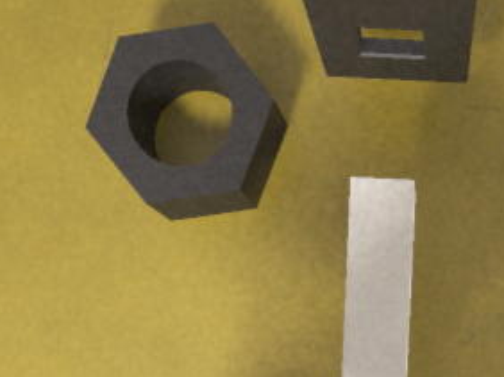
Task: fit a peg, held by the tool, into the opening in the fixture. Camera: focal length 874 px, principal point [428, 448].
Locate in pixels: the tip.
[384, 186]

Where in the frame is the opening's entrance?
[391, 44]

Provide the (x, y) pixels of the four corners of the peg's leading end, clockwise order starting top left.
[350, 177], [414, 180], [415, 195], [356, 192]

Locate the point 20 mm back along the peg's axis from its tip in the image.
[379, 283]

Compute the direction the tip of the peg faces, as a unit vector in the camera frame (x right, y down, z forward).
[0.05, -1.00, -0.05]

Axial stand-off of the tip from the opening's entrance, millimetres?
29 mm

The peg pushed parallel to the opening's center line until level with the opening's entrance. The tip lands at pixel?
[390, 42]

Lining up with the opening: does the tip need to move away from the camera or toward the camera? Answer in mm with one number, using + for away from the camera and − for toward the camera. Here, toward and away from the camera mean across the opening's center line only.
+1

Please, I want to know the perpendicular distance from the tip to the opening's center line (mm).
1 mm
